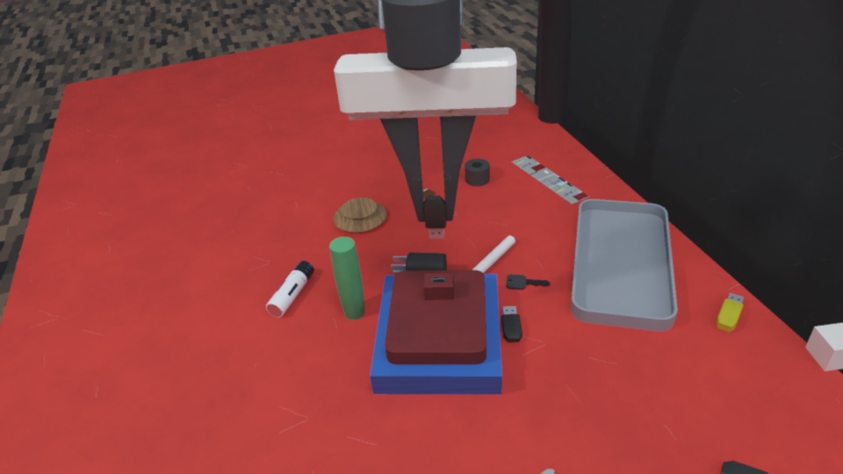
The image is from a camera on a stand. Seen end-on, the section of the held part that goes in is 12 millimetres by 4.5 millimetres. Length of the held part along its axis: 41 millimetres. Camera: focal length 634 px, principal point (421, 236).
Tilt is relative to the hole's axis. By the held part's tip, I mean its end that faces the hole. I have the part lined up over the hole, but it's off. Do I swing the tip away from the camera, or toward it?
Toward the camera.
